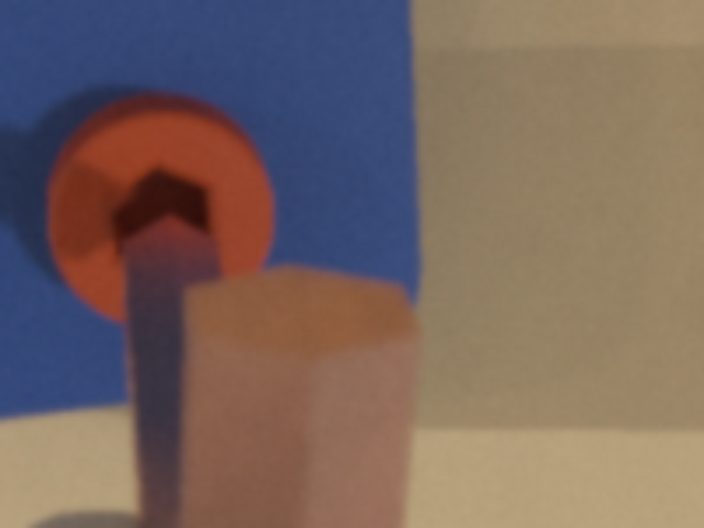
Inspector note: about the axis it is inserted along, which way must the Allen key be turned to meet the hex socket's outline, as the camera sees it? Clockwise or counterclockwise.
counterclockwise
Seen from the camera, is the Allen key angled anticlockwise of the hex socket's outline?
No
